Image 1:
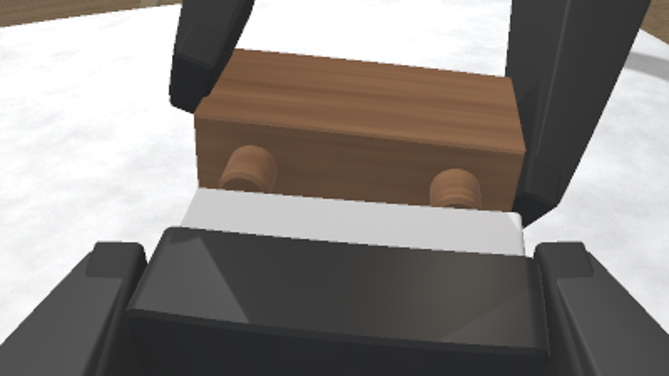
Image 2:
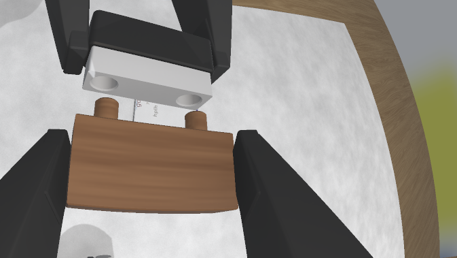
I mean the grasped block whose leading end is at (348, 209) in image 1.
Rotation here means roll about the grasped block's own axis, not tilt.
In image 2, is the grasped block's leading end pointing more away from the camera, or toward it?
away
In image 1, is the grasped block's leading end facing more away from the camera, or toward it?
toward
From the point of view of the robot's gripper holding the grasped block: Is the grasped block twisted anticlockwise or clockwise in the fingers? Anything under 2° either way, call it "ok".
clockwise
